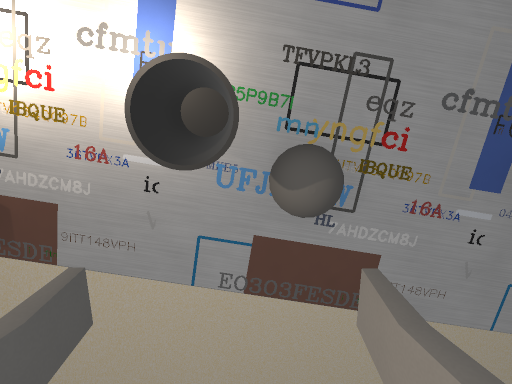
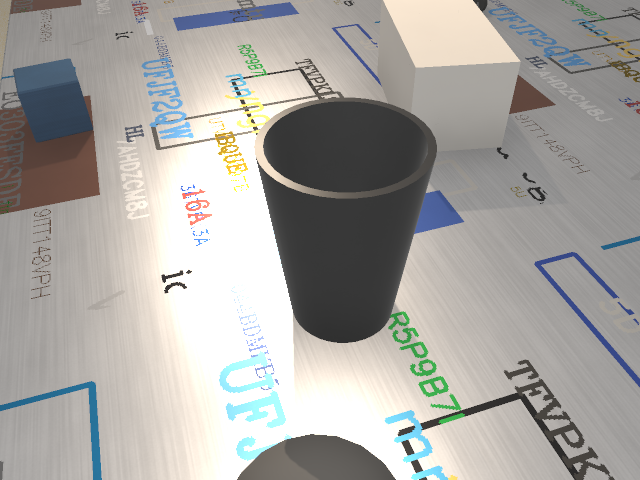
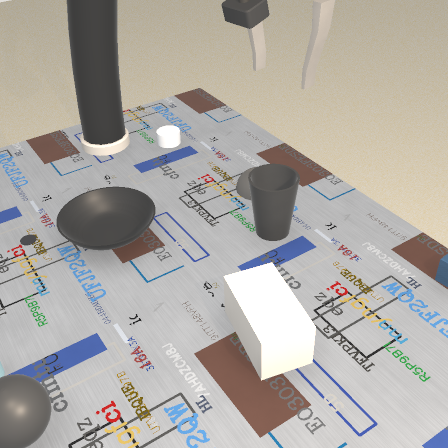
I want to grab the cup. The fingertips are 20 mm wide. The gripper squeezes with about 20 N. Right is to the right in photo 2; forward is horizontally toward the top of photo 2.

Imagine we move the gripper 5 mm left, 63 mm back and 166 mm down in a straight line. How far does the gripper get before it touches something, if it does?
All the way
